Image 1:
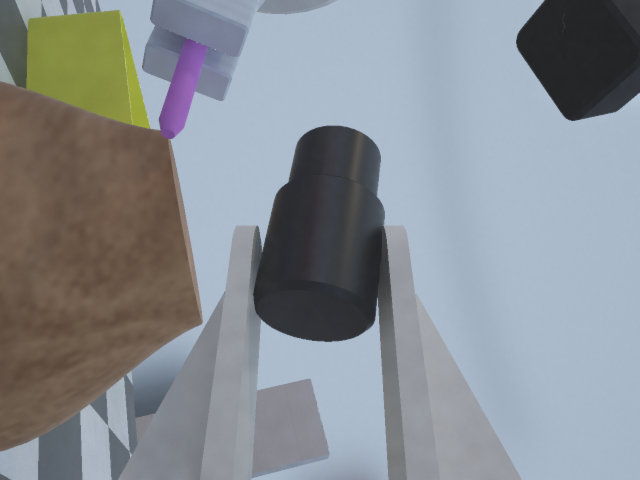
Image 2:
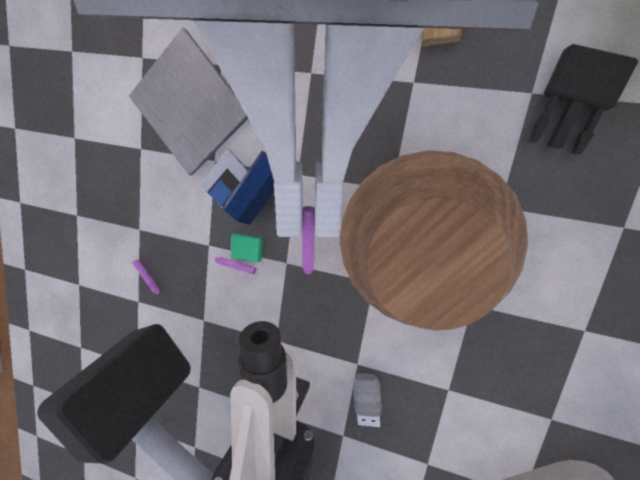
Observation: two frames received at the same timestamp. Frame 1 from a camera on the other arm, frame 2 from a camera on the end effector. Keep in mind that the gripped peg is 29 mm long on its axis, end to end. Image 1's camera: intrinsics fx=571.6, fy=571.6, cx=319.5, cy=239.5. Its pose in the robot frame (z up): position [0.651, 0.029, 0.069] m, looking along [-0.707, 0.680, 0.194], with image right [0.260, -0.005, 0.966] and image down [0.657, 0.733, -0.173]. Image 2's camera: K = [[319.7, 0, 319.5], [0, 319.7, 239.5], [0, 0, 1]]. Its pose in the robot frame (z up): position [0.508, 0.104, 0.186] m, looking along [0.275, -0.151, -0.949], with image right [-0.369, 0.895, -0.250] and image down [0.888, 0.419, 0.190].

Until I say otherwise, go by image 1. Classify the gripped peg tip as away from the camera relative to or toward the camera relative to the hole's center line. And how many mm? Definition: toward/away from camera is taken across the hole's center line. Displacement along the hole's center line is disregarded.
away, 14 mm

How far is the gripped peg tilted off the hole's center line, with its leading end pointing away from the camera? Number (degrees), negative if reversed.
0

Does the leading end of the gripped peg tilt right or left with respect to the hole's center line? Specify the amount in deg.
right, 3 degrees

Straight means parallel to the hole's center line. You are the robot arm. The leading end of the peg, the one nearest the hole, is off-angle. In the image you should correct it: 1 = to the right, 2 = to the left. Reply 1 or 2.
2
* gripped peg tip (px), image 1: [168, 134]
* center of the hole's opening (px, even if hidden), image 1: [338, 154]
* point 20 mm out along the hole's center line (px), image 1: [351, 74]
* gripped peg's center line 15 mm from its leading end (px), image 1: [185, 77]
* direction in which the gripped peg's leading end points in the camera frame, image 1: [-0.09, 0.84, -0.53]
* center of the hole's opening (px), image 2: [259, 336]
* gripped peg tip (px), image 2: [308, 272]
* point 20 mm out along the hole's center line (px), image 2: [254, 294]
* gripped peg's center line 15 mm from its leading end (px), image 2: [308, 241]
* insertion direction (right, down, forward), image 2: [-0.03, 0.82, 0.57]
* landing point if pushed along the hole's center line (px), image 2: [308, 281]
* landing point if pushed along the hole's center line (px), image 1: [159, 155]
